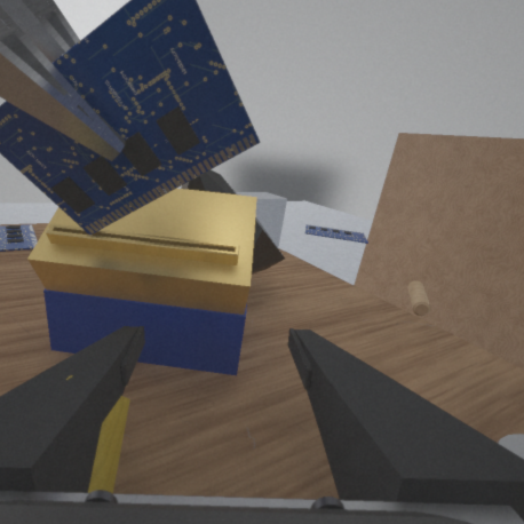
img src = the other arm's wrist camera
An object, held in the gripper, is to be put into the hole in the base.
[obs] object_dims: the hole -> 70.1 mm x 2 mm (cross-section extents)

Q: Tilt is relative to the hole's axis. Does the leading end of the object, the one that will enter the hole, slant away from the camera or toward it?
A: toward
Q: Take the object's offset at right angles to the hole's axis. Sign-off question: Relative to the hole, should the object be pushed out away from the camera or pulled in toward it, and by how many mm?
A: In toward the camera, 2.7 mm
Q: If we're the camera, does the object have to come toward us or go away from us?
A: toward us
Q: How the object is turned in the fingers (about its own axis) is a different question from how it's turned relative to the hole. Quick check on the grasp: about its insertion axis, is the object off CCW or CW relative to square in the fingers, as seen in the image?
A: CCW
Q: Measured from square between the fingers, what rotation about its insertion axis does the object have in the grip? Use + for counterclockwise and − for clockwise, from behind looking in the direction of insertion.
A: 10°
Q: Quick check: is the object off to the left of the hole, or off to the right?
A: It's off to the right.
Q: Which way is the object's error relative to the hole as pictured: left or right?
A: Right
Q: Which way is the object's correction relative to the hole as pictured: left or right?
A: Left
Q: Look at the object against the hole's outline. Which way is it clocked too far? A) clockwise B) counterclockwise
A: B
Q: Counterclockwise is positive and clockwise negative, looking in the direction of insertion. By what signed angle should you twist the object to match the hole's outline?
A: -12°
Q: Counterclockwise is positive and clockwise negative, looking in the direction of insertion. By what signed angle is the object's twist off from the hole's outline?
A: +12°
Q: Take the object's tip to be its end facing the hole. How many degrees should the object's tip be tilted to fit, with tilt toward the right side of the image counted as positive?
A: -30°
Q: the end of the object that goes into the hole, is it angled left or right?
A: right
